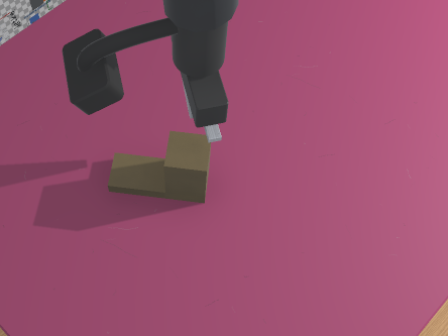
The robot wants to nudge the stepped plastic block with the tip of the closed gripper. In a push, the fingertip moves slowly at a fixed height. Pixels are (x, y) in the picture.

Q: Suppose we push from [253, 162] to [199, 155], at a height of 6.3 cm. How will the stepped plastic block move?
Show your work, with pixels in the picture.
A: In the picture, it goes mostly left.
The center of mass is at [176, 169]. Projected to the push's height, it's at [176, 153].
The push's line passes through the center of mass.
Pushing left, through the center of mass, slides it with almost no turn.
Answer: It slides along with almost no turn.
